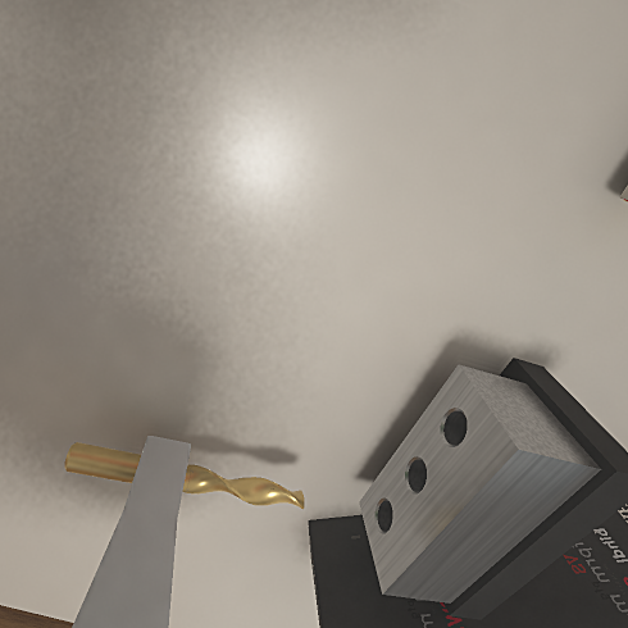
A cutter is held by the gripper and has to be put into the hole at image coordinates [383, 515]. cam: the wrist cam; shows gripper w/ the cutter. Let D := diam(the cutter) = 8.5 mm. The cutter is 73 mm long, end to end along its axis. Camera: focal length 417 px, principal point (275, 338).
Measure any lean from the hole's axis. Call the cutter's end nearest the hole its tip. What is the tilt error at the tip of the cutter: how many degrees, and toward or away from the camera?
2° toward the camera
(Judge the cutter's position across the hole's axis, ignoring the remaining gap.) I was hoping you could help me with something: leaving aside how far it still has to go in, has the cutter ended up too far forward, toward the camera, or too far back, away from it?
back
